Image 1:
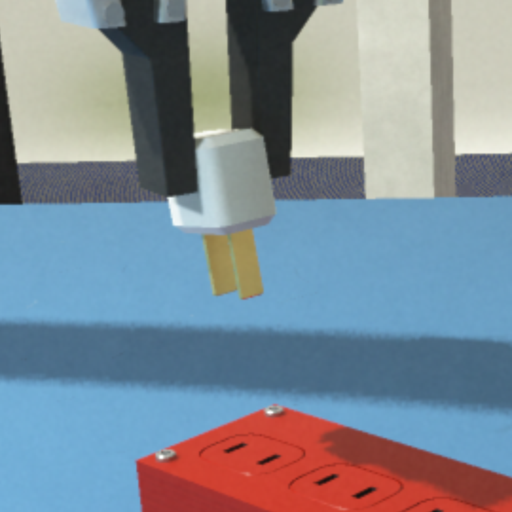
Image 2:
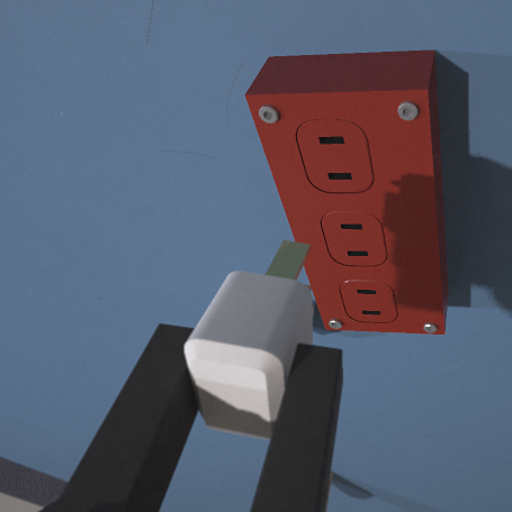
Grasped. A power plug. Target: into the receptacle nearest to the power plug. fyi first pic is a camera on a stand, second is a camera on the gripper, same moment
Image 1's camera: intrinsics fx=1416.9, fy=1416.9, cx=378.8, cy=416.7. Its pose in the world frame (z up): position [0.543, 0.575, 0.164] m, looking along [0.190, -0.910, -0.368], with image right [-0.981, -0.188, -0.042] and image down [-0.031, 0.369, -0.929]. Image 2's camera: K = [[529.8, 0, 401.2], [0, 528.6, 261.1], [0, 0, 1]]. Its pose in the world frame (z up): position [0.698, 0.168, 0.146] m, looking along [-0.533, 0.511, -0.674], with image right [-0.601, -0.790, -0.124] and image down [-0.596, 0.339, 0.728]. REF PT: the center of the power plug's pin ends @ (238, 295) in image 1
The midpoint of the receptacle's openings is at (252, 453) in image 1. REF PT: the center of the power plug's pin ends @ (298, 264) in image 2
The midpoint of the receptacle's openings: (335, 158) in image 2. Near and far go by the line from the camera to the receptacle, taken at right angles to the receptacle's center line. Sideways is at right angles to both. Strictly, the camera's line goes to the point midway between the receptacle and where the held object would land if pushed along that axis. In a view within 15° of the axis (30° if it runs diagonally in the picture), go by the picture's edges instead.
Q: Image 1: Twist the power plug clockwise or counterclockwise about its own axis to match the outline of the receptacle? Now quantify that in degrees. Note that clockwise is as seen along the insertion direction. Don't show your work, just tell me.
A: 10.3° counterclockwise
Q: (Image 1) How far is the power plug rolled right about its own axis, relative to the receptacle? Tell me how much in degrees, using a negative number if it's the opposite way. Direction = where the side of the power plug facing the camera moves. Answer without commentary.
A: -10.3
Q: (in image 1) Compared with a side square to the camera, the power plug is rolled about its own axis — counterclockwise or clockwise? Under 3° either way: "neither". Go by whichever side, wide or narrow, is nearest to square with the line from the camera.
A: counterclockwise
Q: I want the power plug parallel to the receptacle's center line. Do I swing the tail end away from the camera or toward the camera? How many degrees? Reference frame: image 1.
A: 6.3° toward
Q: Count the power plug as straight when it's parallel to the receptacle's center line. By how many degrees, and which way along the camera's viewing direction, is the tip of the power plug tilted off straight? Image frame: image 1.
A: 6.3° toward the camera
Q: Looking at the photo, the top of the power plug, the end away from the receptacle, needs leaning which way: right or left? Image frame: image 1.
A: right
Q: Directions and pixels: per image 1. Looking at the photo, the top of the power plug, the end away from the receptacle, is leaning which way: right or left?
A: left
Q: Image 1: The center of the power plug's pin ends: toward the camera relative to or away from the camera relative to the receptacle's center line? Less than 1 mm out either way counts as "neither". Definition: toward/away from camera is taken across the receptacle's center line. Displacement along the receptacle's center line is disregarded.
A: neither
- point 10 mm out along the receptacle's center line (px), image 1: (249, 417)
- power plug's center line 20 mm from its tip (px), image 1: (223, 215)
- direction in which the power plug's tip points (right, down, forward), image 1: [0.15, 0.95, 0.27]
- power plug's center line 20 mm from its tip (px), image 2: (270, 324)
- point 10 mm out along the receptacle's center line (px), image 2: (328, 180)
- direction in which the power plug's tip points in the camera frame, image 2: [0.14, -0.62, 0.77]
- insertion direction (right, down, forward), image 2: [0.12, -0.73, 0.67]
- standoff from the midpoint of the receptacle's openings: 42.5 mm
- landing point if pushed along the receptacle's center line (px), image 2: (335, 158)
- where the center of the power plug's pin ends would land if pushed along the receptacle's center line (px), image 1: (251, 453)
